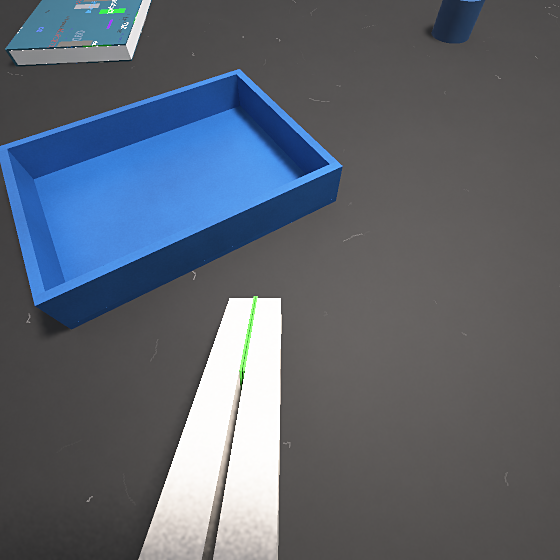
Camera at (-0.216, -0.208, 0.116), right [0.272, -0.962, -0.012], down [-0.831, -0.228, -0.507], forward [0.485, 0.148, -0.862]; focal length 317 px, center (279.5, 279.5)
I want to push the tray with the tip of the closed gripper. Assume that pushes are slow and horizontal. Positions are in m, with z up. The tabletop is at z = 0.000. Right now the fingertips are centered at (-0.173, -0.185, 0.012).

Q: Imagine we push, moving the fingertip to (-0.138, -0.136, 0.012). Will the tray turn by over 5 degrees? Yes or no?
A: Yes
